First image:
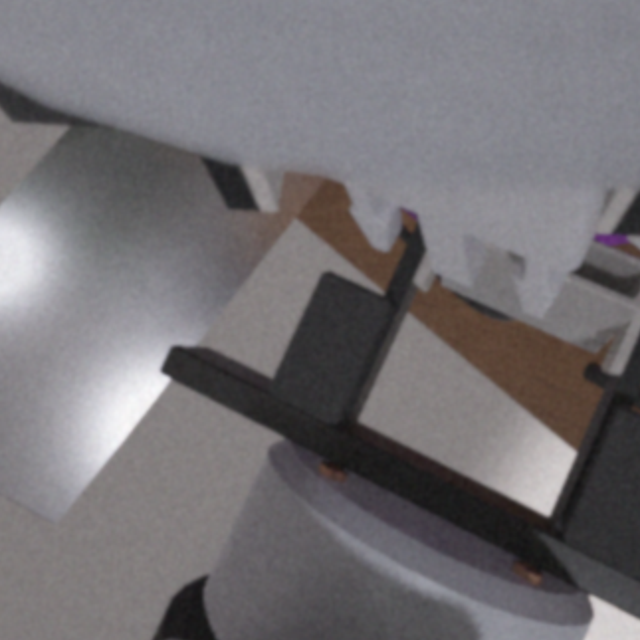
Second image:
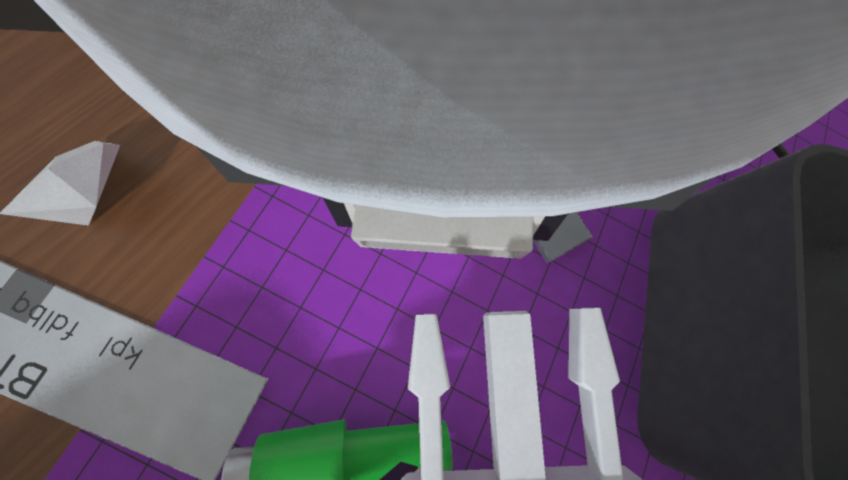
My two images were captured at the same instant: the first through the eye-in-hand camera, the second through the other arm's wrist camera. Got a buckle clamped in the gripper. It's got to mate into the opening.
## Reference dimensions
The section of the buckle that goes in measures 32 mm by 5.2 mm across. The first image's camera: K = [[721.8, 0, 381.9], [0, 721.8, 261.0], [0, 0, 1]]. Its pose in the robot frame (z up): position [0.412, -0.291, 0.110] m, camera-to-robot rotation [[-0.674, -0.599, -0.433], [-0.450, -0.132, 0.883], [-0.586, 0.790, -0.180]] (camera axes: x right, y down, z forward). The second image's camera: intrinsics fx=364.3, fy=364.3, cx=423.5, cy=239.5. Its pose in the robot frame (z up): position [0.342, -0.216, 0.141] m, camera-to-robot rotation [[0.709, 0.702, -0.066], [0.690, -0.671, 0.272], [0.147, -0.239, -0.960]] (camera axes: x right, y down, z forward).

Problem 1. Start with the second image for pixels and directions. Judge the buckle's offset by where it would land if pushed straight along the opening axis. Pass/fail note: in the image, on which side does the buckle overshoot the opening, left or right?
Right

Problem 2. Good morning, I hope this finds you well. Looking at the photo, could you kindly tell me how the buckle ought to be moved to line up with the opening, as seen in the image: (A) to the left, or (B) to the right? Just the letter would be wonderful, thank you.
A

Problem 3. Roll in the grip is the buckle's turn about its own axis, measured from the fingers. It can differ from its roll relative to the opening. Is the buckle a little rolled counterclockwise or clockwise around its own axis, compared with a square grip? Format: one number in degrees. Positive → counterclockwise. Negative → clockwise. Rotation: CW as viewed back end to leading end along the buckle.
-23

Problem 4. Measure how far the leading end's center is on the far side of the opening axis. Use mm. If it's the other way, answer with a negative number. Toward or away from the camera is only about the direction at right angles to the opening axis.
-12.7

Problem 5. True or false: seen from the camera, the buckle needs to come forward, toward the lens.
False

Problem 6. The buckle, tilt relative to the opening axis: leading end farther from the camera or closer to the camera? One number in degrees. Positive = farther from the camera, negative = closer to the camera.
-1

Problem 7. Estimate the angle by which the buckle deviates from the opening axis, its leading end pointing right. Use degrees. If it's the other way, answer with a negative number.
-7
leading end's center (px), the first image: (459, 266)
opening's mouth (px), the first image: (549, 246)
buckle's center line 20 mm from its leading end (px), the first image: (449, 209)
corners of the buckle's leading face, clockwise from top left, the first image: (385, 218), (555, 289), (541, 319), (370, 245)
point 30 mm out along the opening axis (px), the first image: (585, 168)
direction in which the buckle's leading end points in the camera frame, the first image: [0.16, 0.37, 0.91]
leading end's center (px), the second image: (505, 311)
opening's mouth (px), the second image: (440, 249)
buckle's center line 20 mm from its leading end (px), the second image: (516, 446)
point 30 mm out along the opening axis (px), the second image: (429, 404)
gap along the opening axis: 12.0 mm
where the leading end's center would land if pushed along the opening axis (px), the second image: (507, 239)
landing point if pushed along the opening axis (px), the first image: (456, 289)
